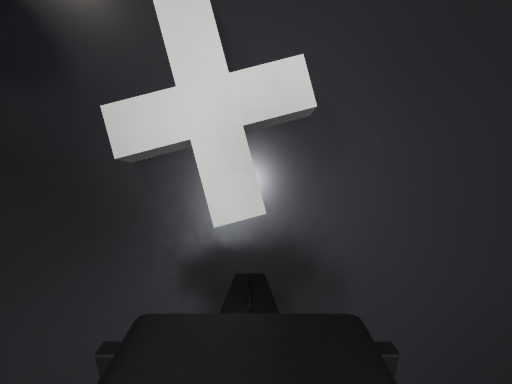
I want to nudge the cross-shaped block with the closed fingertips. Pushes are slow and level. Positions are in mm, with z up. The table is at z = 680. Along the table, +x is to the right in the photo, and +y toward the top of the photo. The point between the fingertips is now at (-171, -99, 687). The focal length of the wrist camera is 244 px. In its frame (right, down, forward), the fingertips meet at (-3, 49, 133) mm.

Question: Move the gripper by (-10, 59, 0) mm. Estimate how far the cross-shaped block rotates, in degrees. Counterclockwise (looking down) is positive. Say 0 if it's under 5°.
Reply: 0

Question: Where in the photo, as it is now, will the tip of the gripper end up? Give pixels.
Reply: (230, 173)

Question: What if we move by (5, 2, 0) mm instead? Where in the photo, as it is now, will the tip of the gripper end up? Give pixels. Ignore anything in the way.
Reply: (258, 276)
